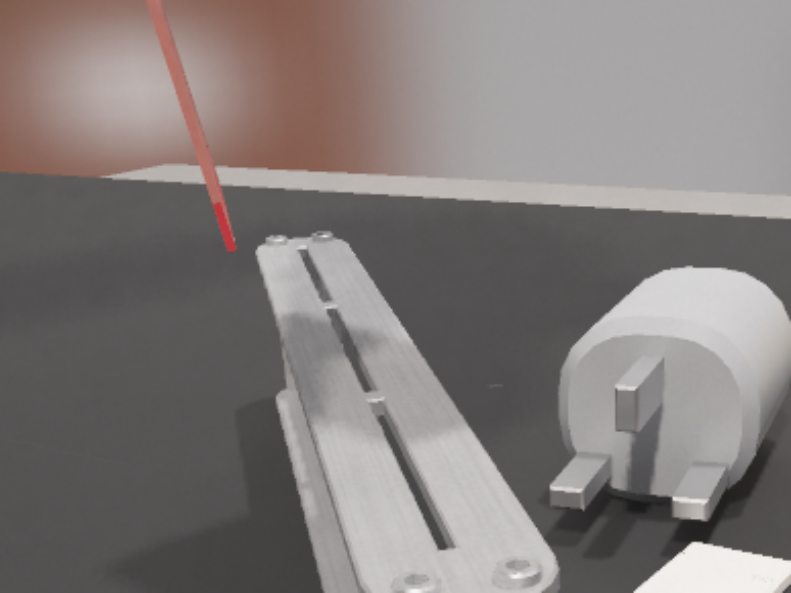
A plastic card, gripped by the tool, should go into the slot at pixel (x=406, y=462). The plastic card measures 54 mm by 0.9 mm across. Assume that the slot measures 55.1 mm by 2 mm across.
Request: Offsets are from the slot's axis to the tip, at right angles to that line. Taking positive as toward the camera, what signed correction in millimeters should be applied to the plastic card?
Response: +17.8 mm
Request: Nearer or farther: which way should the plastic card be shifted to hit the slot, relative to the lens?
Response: Nearer
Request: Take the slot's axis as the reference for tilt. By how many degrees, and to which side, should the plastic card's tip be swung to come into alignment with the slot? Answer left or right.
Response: 10 degrees, left
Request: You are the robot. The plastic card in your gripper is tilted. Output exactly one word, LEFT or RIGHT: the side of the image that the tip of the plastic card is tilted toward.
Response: RIGHT
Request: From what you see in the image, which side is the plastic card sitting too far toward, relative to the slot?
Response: The left
